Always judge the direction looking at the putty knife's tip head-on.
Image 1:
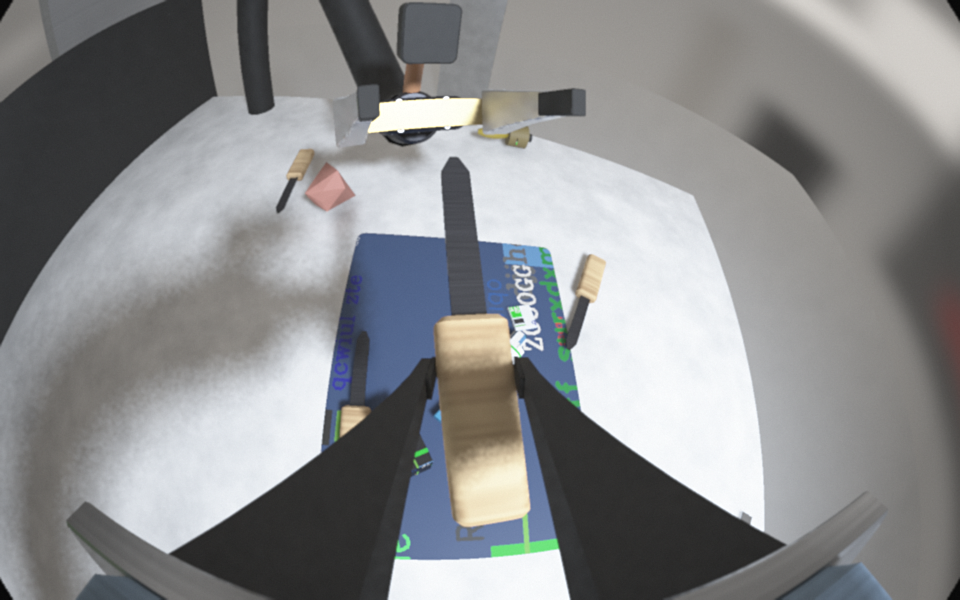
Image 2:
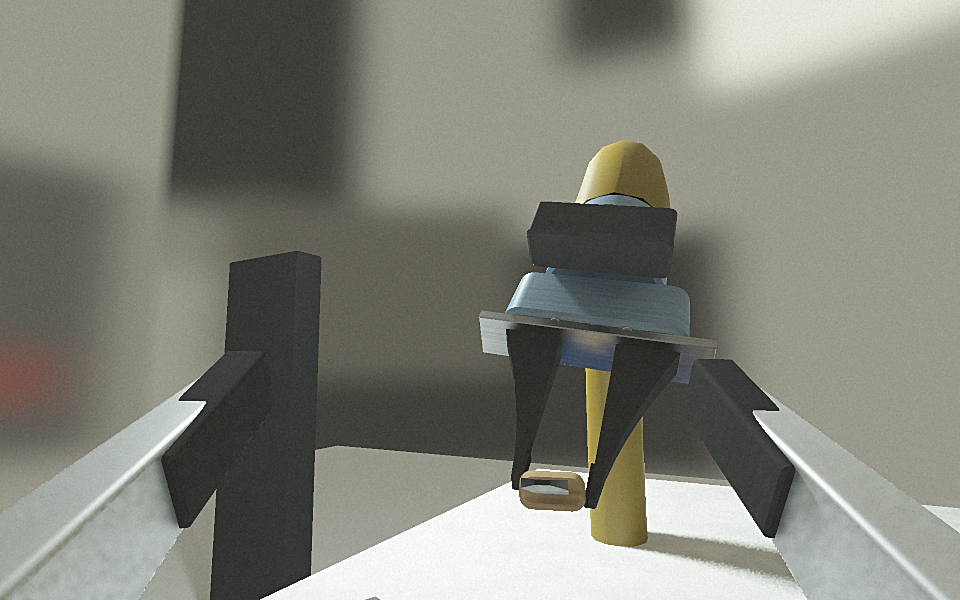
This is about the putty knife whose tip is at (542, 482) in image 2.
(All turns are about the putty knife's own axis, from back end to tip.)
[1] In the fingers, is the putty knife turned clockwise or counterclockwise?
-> counterclockwise
